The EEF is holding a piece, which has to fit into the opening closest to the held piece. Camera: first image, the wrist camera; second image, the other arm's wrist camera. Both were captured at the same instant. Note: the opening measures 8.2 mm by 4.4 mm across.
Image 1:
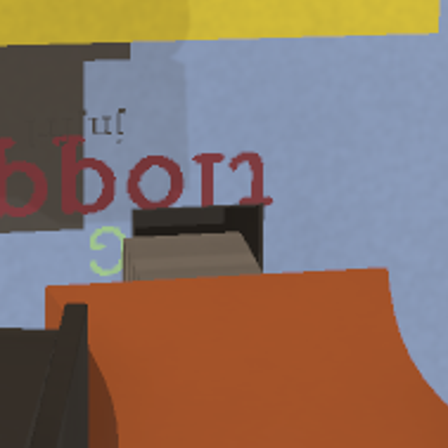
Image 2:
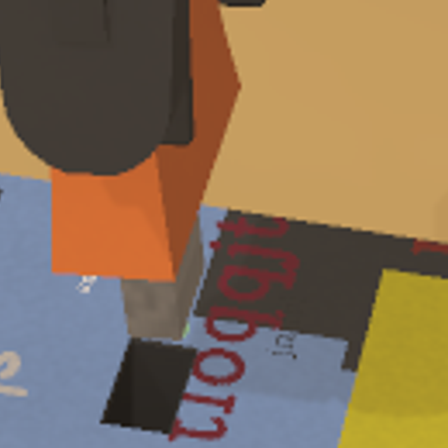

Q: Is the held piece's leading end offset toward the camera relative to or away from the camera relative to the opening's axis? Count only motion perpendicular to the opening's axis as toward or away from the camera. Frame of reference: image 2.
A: away

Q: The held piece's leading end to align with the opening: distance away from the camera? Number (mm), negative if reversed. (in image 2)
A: -2.1

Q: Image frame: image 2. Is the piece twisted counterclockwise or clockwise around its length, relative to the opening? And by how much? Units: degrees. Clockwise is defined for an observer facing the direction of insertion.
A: 0°

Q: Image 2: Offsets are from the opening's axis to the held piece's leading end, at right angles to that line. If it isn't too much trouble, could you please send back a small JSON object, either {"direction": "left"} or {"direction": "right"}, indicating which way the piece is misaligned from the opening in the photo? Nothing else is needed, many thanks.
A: {"direction": "right"}

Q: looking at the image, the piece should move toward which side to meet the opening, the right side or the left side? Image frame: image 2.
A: the left side

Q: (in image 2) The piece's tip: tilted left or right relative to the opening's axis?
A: right

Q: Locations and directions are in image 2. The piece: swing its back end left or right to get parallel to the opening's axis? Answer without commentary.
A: right

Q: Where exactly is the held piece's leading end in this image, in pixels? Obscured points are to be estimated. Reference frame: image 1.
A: (180, 260)

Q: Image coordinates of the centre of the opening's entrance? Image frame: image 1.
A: (197, 242)

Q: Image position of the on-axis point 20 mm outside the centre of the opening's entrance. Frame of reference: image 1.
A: (269, 347)

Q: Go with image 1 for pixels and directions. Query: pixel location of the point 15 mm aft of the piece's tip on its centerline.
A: (232, 369)

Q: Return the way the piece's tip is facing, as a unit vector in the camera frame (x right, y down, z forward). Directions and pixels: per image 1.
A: [-0.24, -0.36, 0.90]

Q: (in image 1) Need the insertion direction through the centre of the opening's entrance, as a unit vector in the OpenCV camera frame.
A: [-0.24, -0.25, 0.94]

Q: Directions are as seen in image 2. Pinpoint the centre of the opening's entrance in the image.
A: (150, 384)

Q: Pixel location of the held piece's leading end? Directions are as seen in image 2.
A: (167, 304)

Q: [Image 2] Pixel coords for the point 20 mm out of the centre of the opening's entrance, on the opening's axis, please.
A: (151, 153)

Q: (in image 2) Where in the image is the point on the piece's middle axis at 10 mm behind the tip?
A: (151, 186)

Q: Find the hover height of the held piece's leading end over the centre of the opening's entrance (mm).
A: 5.5

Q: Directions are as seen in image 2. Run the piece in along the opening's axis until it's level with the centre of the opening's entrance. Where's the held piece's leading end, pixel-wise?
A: (167, 364)

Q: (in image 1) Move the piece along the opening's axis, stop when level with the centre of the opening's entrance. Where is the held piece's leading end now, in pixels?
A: (163, 234)

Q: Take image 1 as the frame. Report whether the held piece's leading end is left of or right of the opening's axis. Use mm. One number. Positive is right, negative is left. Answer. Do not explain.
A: -2.2

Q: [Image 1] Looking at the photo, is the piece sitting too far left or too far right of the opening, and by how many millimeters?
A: Too far left, 2.2 mm
